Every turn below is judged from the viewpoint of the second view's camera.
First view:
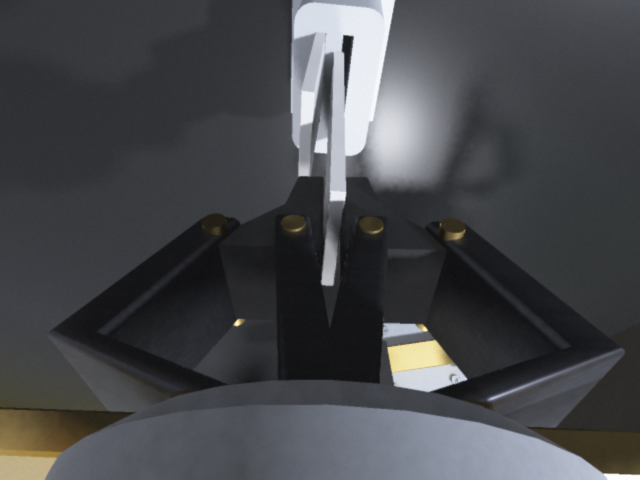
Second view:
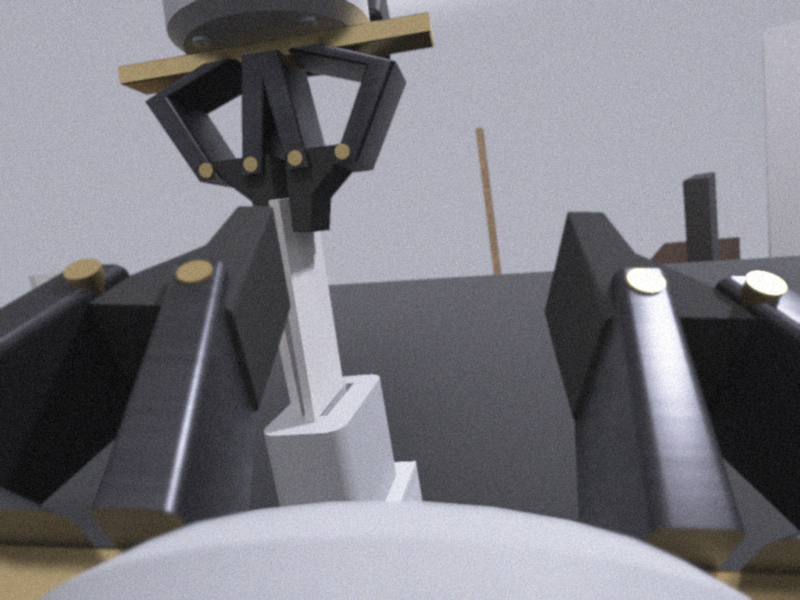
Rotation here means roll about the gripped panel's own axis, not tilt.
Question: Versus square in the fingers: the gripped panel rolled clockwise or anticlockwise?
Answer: clockwise
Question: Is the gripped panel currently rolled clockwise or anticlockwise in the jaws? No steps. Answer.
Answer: clockwise
